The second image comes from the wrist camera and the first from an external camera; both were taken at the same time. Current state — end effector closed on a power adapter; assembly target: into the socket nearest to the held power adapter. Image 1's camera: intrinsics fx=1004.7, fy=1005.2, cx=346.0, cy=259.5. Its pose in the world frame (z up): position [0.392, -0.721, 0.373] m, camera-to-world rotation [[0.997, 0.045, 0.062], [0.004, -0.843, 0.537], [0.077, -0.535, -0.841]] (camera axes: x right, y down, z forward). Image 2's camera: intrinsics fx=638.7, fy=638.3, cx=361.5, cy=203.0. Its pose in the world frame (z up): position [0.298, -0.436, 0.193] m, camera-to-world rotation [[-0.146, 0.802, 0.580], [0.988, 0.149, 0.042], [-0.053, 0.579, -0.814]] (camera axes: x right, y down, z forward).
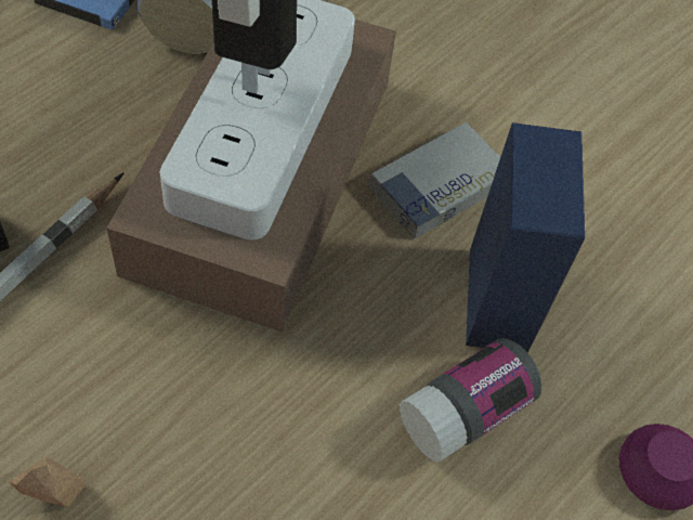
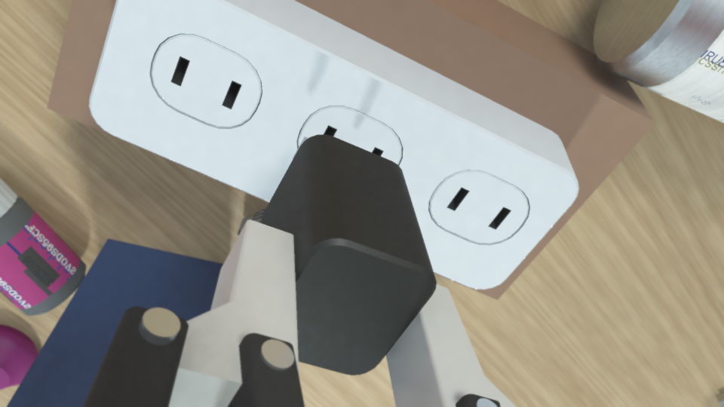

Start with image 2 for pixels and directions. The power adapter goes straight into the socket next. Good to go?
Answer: Not yet. Tilt the power adapter's rear end 9° left, pivoting on its tip. Roll it 2° counterclockwise, as seen from its rear end. Shift the power adapter 5.4 mm right and 1.1 mm away from the camera. Then slide it straight in.
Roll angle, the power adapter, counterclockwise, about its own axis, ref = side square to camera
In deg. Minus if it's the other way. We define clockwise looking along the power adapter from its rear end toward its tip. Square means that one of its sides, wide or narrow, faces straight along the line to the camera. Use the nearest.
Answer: -33
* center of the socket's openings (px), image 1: x=259, y=84
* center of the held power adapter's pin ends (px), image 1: x=256, y=82
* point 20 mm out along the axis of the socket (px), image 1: x=260, y=50
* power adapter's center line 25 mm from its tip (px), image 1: x=255, y=31
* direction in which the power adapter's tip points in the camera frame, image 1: [-0.05, 0.67, 0.74]
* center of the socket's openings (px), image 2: x=349, y=149
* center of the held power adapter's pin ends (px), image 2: x=325, y=157
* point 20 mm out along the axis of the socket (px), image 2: x=343, y=195
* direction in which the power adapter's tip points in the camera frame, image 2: [-0.11, -0.57, 0.81]
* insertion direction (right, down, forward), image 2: [0.05, -0.58, 0.81]
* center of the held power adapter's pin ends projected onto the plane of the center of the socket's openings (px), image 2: x=328, y=142
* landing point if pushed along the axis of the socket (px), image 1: x=256, y=94
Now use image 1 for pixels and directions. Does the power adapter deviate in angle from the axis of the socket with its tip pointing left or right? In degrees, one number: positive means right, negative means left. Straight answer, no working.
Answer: 1
